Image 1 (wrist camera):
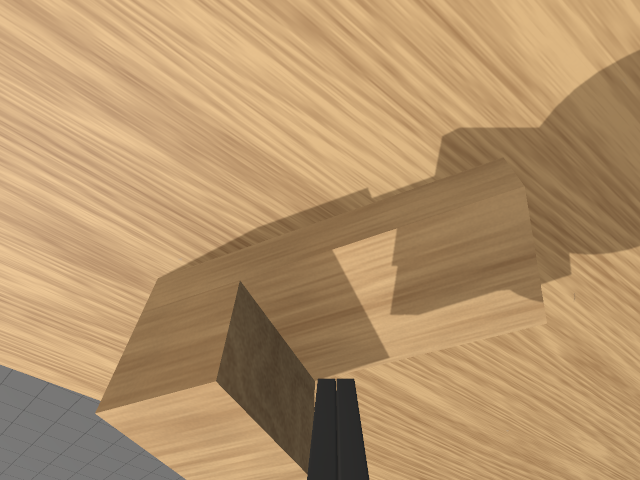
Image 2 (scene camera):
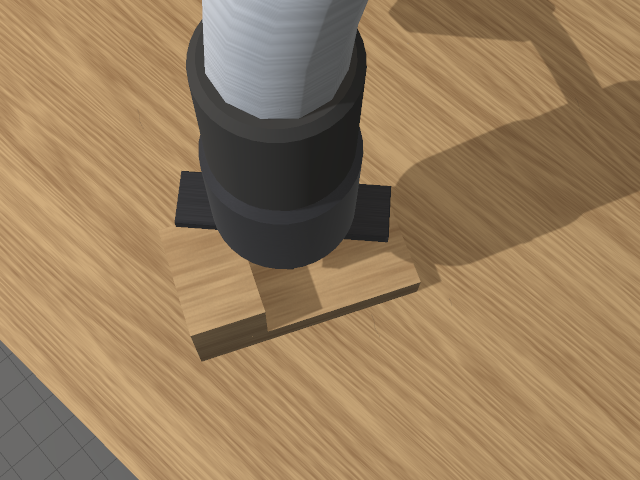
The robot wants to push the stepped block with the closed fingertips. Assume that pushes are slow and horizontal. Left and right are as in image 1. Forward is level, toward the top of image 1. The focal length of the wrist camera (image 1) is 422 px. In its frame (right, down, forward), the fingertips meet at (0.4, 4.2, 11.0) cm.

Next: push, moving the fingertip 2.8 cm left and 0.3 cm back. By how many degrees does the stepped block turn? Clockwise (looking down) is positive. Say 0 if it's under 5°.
0

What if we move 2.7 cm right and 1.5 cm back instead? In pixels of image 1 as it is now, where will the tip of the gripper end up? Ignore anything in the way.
(430, 433)

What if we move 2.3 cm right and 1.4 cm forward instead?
(431, 370)

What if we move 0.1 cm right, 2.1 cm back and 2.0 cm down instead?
(334, 382)

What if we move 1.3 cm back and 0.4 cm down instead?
(334, 414)

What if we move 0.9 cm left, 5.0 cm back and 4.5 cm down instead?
(309, 371)

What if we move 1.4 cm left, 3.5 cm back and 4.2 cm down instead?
(295, 354)

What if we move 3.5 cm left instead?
(201, 400)
